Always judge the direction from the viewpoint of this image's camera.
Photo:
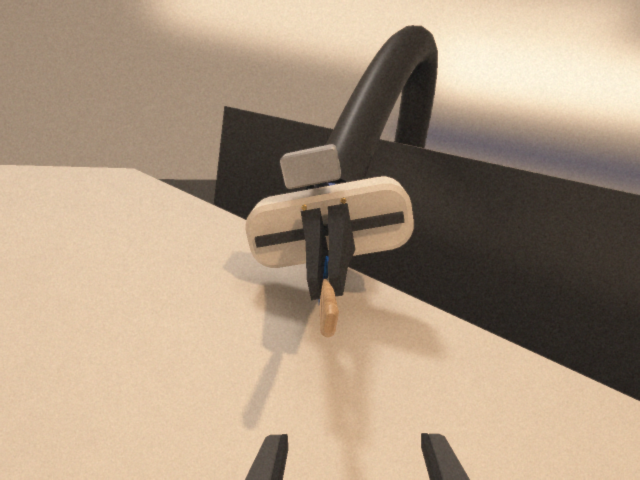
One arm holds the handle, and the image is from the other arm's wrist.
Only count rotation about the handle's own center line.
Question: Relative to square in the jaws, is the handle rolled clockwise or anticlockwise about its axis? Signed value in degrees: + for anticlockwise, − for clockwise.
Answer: -20.3
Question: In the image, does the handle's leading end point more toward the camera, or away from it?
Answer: toward
